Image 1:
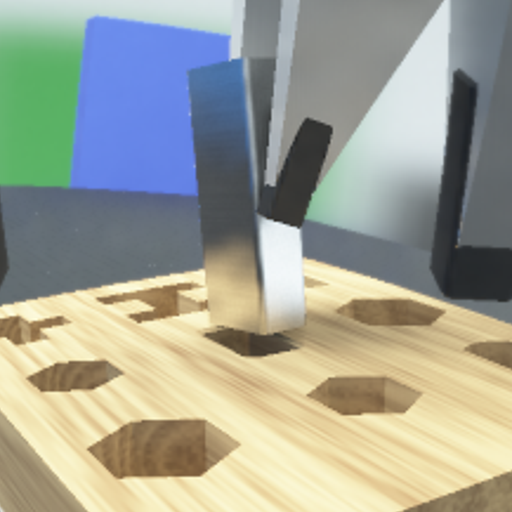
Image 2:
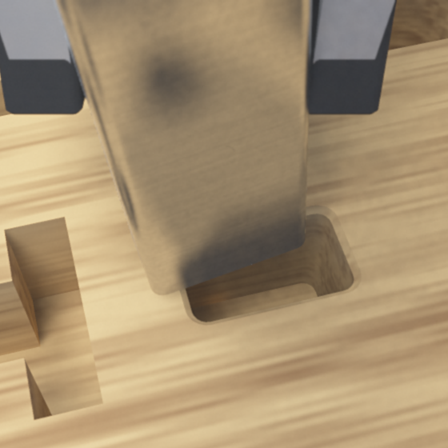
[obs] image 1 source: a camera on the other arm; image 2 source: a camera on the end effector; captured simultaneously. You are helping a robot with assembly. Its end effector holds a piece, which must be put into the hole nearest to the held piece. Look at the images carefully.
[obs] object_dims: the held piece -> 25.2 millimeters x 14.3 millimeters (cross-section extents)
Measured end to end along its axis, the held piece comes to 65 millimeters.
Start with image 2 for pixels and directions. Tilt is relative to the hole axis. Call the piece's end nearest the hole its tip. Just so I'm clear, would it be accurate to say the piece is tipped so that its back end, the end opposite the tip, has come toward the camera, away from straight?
Yes

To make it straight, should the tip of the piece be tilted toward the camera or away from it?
The tip should be tilted 2° toward the camera.

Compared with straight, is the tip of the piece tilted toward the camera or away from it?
The tip is tilted 2° away from the camera.

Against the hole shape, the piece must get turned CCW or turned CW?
CW

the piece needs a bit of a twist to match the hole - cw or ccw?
cw

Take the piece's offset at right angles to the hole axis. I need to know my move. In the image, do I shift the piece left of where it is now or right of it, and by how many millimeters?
Right of it, 7.6 mm

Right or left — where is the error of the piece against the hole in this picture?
Left

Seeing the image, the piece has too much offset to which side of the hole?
The left

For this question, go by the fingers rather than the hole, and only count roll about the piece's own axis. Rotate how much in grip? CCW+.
-19°

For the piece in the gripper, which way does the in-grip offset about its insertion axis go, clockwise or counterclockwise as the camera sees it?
counterclockwise

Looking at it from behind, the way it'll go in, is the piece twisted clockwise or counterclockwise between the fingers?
counterclockwise

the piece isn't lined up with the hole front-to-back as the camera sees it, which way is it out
back, away from the camera

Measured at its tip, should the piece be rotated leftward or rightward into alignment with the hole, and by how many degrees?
Leftward, 5°
